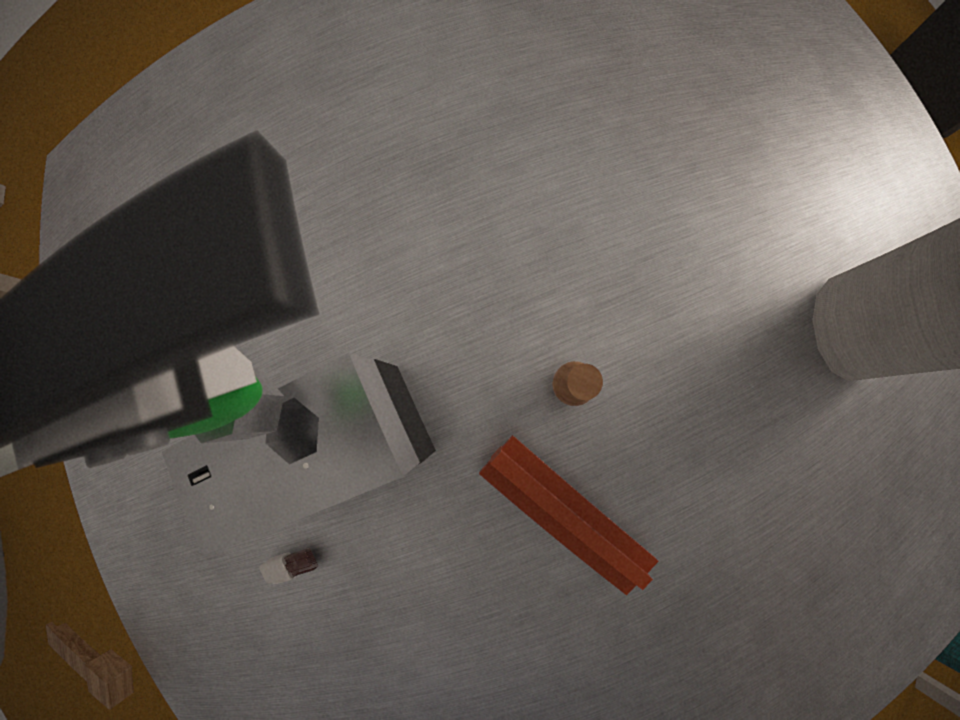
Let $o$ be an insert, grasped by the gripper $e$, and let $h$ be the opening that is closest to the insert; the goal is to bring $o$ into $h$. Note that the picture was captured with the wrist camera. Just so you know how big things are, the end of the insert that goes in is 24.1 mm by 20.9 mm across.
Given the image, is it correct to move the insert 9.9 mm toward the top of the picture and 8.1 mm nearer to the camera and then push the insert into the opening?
No. That move goes the wrong way. Turn the insert 8.2° anticlockwise, as seen from its tail end. Shift the insert 9.9 mm toward the bottom of the picture and 8.1 mm nearer to the camera. Then slide it straight in.
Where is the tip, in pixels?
[256, 405]
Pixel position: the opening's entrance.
[291, 431]
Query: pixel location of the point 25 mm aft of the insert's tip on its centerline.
[215, 403]
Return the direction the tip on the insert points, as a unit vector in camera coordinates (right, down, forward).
[0.04, 0.11, 0.99]
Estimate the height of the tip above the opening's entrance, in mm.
9.5 mm
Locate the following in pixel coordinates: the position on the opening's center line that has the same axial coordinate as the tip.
[279, 432]
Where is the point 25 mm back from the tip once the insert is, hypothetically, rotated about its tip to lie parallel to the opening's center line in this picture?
[214, 406]
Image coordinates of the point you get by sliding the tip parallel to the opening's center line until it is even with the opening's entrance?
[269, 405]
